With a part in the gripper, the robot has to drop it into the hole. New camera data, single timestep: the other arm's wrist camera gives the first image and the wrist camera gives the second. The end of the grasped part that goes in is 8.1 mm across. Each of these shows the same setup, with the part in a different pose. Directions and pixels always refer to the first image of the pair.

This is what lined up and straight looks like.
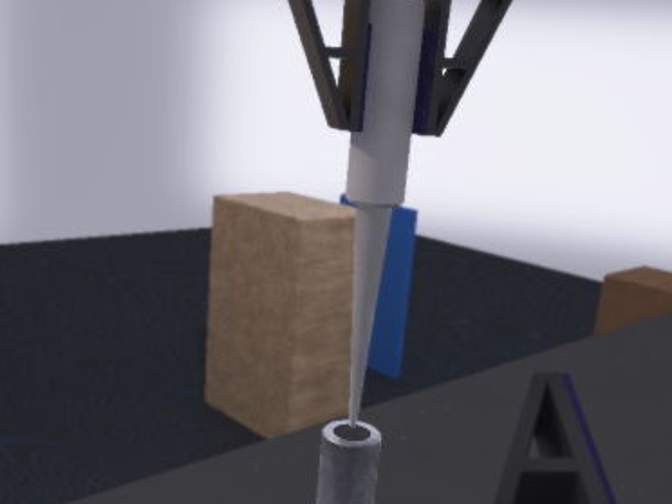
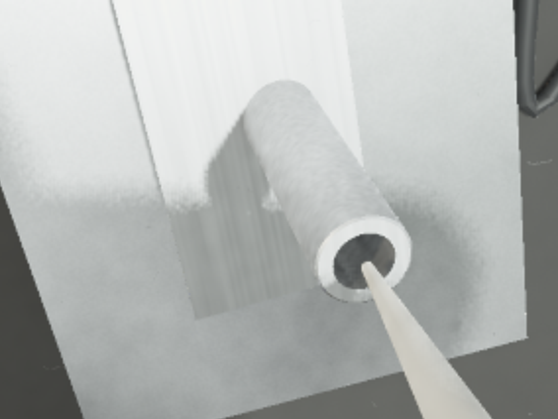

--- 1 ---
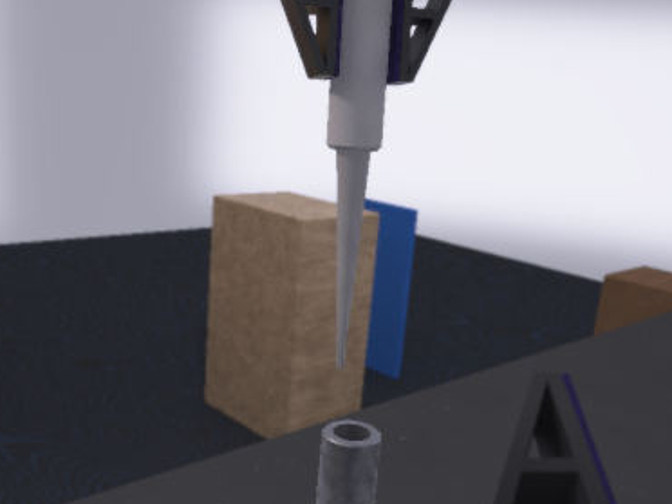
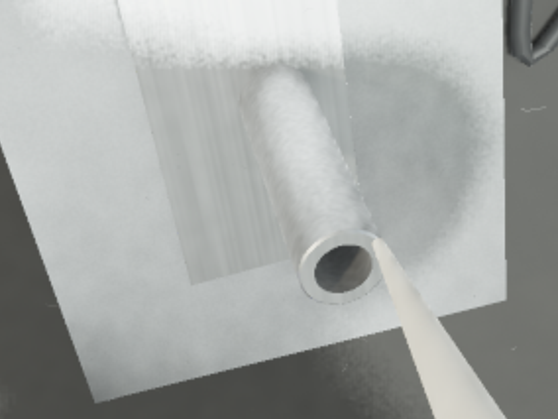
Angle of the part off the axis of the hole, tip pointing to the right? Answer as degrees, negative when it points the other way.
2
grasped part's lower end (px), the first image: (340, 367)
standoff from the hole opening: 11.7 mm

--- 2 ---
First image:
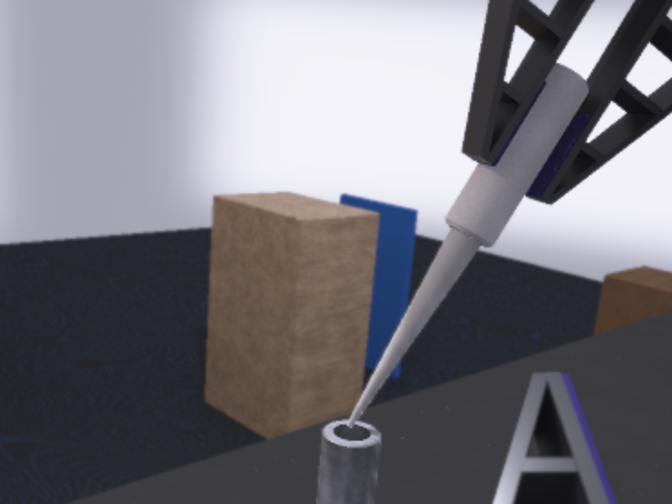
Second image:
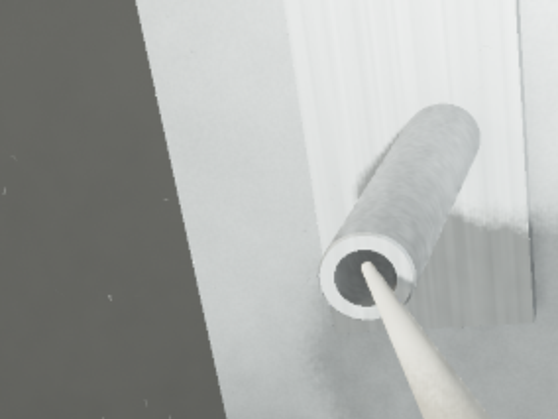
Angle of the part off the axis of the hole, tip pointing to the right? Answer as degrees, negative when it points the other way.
-26
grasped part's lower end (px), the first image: (349, 426)
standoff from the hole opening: 0.5 mm

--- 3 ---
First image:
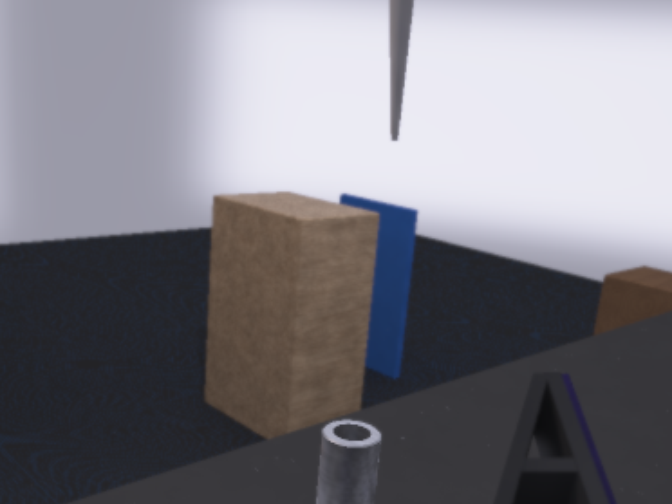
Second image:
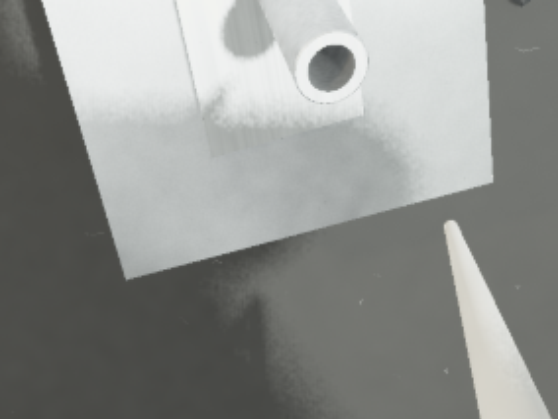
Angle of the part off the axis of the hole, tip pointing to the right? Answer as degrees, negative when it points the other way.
3
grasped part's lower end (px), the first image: (394, 140)
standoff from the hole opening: 68.4 mm
